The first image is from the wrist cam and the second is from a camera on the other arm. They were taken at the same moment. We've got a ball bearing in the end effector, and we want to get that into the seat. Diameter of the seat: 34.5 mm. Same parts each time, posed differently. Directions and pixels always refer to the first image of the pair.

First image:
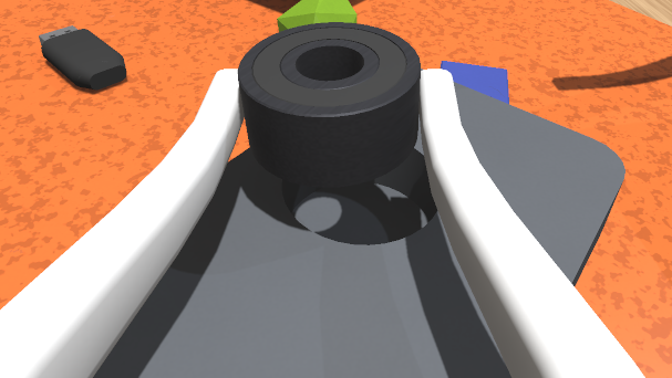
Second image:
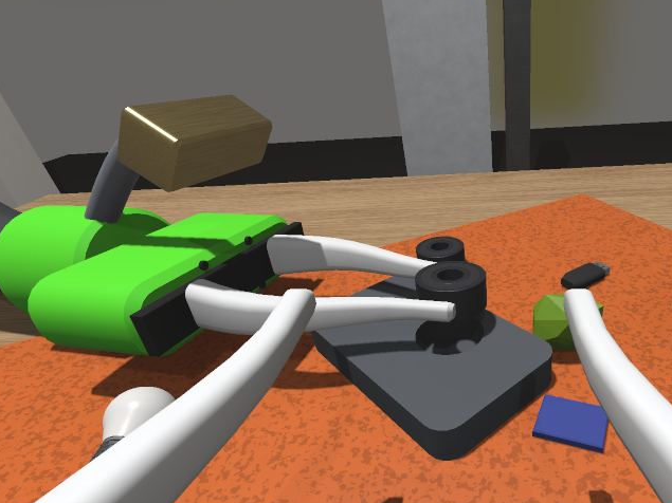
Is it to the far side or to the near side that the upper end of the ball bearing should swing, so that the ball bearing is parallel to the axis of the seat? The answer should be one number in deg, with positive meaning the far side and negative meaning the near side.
0
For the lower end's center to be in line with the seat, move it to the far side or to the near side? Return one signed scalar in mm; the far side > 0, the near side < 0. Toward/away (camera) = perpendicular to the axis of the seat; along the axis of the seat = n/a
-1.2
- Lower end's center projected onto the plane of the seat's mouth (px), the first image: (332, 177)
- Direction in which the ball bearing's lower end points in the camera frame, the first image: [0.00, 0.83, 0.57]
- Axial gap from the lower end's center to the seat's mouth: 13.2 mm

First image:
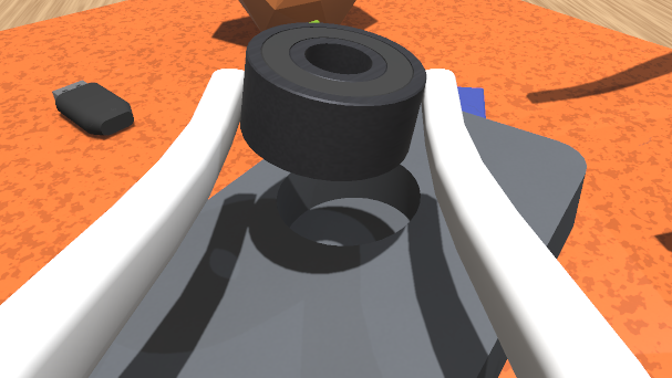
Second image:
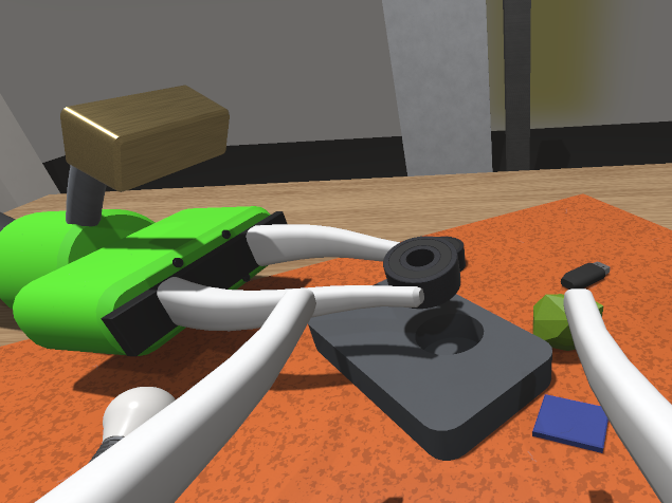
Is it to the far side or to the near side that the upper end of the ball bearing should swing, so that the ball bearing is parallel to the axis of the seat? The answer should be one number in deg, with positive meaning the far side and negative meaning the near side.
-1
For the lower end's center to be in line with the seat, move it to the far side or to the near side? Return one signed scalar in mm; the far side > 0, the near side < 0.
10.1
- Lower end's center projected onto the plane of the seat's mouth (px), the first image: (332, 223)
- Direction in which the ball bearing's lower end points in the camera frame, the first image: [-0.19, 0.86, 0.47]
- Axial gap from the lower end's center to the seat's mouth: 25.7 mm

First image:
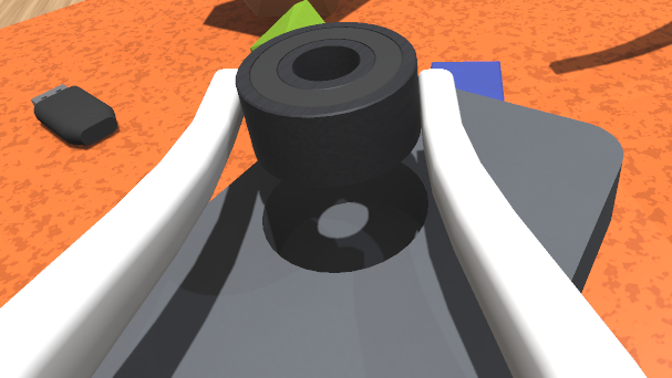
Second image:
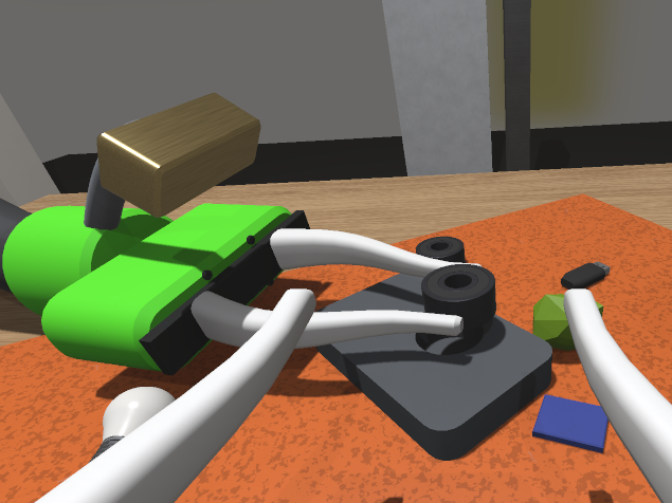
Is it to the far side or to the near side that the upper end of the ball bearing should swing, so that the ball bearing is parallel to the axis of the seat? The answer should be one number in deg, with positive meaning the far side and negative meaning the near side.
0
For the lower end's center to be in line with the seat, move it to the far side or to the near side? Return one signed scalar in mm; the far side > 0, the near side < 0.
-6.9
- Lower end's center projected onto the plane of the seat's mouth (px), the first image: (346, 182)
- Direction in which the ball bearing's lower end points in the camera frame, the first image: [0.09, 0.82, 0.56]
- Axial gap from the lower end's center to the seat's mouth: 14.5 mm

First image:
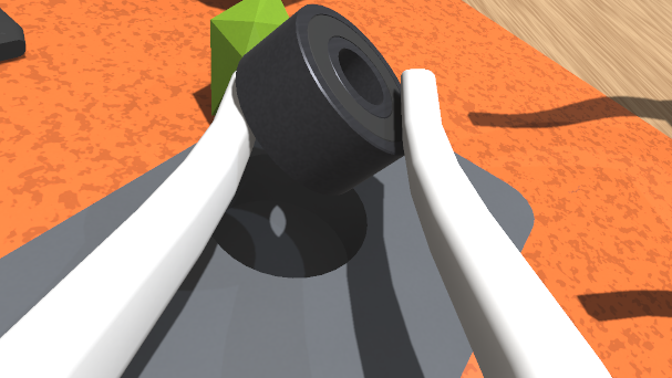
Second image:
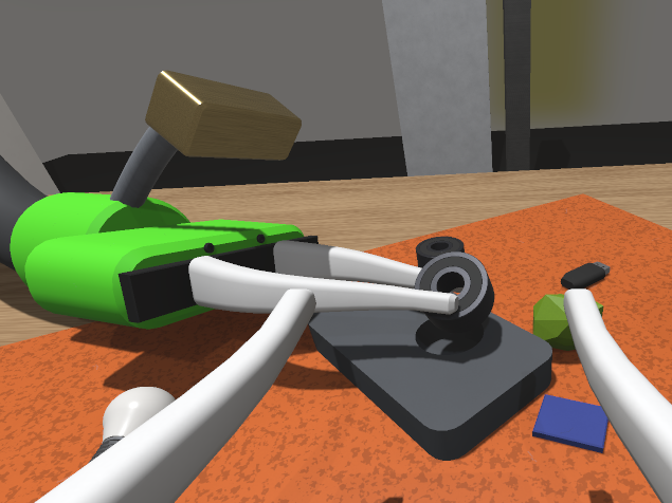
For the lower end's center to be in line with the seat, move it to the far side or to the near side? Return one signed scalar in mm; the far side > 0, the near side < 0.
-6.0
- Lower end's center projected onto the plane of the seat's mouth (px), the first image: (283, 187)
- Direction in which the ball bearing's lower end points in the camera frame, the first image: [-0.76, 0.53, 0.37]
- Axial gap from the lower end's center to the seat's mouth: 19.3 mm
